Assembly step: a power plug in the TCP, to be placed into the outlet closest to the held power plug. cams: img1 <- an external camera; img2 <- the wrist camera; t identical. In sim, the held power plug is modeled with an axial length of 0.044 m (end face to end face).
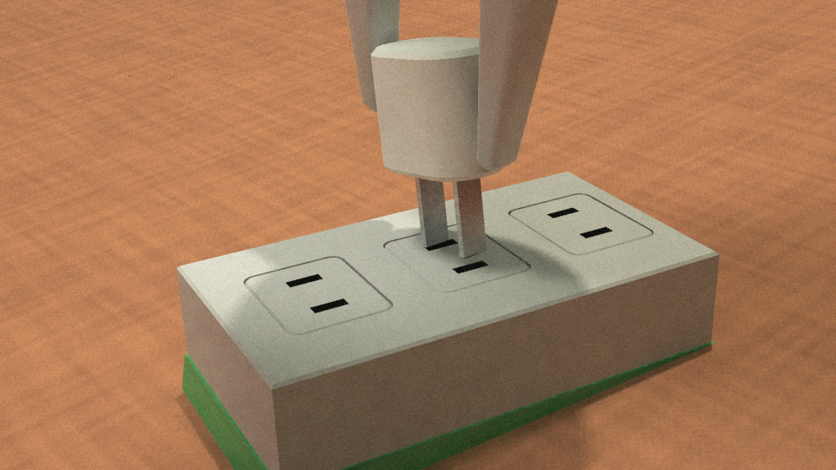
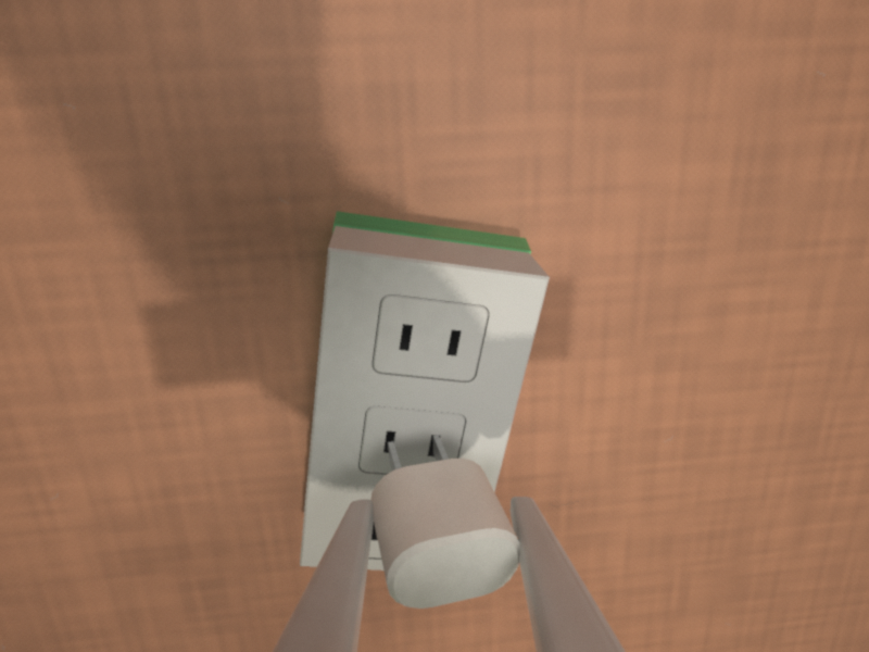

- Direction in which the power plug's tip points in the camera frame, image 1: [0.11, 0.95, 0.29]
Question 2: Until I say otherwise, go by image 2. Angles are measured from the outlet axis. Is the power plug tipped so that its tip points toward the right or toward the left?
Its tip points toward the left.
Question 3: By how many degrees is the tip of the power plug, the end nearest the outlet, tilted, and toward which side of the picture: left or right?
9.2° to the left
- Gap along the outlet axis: 1.3 mm
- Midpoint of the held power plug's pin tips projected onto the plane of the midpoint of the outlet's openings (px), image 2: (413, 444)
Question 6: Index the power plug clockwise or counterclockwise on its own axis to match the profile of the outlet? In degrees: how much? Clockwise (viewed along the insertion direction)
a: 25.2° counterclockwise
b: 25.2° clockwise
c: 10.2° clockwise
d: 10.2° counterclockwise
c
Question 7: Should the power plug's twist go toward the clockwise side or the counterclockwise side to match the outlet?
clockwise
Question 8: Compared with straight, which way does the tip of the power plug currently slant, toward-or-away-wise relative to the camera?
Toward the camera
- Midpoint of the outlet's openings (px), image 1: (455, 255)
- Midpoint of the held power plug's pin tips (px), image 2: (413, 446)
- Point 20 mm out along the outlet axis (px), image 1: (454, 169)
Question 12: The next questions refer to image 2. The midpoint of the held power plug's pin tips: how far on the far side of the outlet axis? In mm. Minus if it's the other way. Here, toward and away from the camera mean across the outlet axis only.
0.1
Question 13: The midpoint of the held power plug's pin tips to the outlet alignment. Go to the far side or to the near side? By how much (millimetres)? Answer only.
0.1 mm to the near side
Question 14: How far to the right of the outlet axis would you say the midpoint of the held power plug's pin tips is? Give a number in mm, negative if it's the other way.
0.4
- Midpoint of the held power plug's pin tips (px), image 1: (454, 249)
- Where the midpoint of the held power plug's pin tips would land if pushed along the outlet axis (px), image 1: (454, 255)
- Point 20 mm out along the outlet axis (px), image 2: (415, 491)
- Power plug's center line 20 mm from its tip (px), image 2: (430, 495)
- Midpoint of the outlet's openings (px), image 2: (411, 444)
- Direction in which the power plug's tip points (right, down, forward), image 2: [-0.24, -0.41, 0.88]
